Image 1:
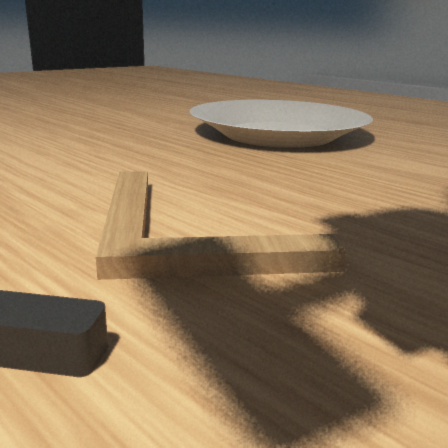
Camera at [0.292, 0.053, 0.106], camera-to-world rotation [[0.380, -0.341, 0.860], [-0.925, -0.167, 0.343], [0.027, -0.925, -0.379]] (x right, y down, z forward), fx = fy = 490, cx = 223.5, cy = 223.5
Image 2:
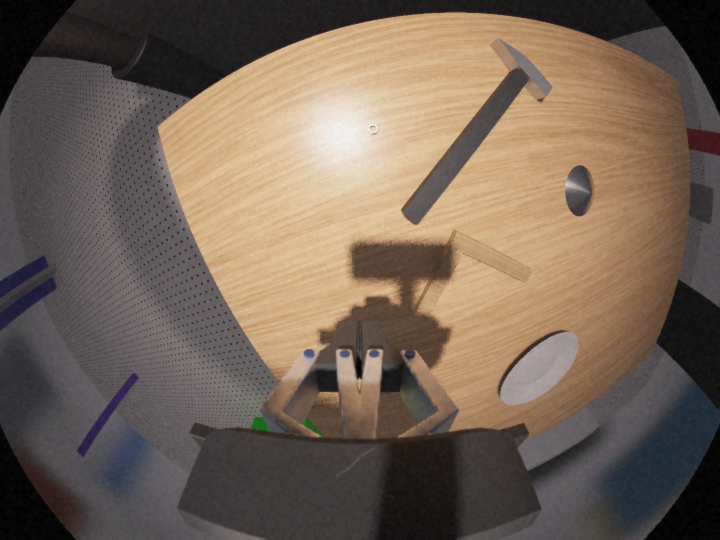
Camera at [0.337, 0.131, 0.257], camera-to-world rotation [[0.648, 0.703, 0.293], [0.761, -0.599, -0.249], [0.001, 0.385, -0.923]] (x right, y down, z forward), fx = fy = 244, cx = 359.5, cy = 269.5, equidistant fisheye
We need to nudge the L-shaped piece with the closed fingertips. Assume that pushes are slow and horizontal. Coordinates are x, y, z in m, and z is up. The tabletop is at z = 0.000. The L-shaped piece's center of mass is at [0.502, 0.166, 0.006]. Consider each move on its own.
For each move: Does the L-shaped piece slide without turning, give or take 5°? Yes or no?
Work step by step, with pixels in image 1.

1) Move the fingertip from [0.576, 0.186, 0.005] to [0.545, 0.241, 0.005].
Center of mass: [170, 229]
Path: [197, 186] to [100, 187]
Looking along the push, its line passes 0.074 m right of the center of mass.
Pushing on the right turns it counterclockwise.
Answer: No

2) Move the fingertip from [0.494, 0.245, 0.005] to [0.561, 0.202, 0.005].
Center of mass: [170, 229]
Path: [40, 210] to [164, 188]
Looking along the push, its line passes 0.062 m left of the center of mass.
Pushing on the left turns it clockwise.
Answer: No

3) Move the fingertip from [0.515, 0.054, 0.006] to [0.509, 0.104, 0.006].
Center of mass: [170, 229]
Path: [397, 259] to [290, 245]
Looking along the push, its line passes 0.001 m left of the center of mass.
That leaves almost no lever to turn it.
Answer: Yes
